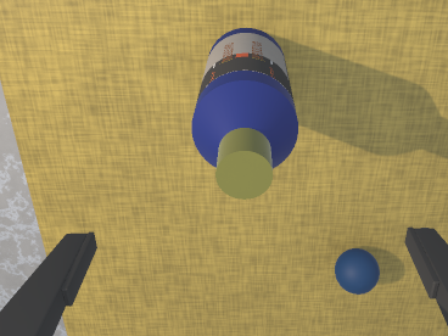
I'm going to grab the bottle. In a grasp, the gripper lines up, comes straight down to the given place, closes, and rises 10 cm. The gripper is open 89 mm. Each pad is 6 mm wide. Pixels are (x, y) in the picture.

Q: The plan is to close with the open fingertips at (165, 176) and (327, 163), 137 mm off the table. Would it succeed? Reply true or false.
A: false
